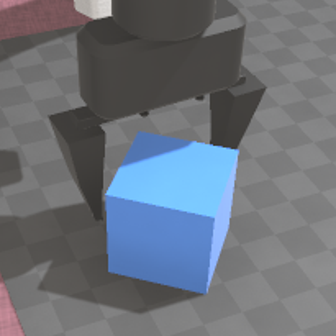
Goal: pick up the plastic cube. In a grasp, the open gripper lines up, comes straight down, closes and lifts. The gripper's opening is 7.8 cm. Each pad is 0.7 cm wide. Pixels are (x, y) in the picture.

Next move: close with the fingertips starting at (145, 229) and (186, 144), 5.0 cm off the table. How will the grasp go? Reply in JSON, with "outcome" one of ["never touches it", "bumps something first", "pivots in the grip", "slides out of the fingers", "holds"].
{"outcome": "holds"}
